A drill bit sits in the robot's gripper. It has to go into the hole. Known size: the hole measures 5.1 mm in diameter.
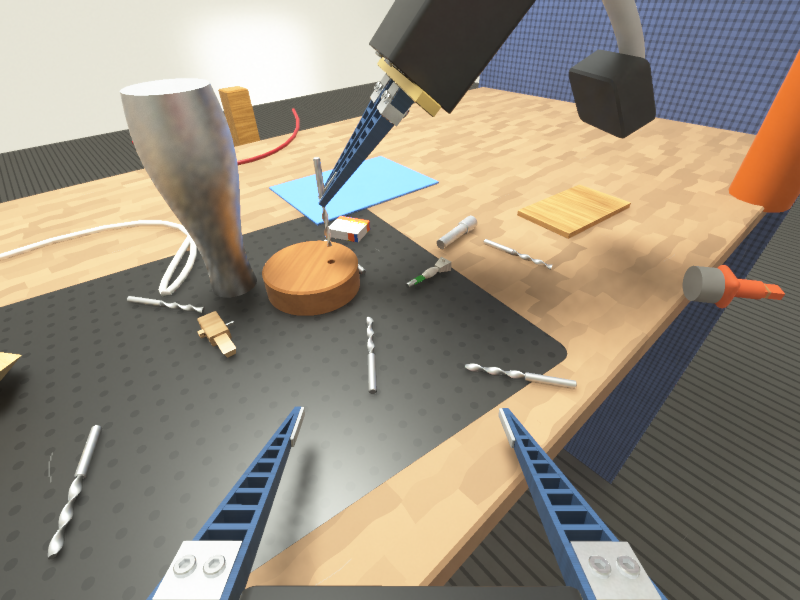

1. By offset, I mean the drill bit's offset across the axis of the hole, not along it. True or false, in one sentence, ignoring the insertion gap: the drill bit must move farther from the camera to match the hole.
False, it must not move farther from the camera.

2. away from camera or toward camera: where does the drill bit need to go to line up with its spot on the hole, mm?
toward camera, 3.7 mm

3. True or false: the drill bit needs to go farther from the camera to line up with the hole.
False

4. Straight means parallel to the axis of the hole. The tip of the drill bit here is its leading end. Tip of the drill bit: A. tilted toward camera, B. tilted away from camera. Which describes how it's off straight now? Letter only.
A

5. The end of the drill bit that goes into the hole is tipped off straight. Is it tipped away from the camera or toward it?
toward

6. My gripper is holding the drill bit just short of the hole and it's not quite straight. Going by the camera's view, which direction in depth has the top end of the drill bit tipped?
Away from the camera
